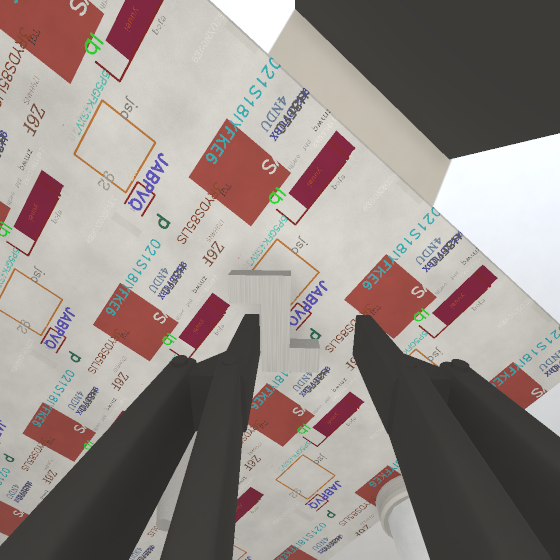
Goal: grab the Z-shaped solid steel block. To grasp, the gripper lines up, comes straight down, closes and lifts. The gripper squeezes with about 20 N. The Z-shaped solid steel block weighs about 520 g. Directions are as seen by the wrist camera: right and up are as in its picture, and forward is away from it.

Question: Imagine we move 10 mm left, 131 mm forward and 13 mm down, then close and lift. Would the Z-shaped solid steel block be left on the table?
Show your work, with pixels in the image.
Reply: Open fingertips: [259, 320] and [306, 320]
Their height above the table: 5 mm
Way in: clear.
The fingers overlap it by 12 mm from their tips.
Width at the pads: 24 mm
Once gripped, the pads press on it head-on.
Weight: about 520 g
Center of mass: [276, 322], 1 mm horizontally from the middle of where it's gripped
The pads can hold that.
Answer: No.

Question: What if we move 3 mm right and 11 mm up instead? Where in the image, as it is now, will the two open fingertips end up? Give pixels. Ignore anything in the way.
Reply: [267, 311] and [361, 312]

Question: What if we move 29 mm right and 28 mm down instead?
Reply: [322, 395] and [417, 397]

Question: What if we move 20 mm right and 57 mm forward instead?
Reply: [296, 317] and [361, 318]

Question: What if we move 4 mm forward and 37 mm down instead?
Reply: [260, 412] and [351, 413]
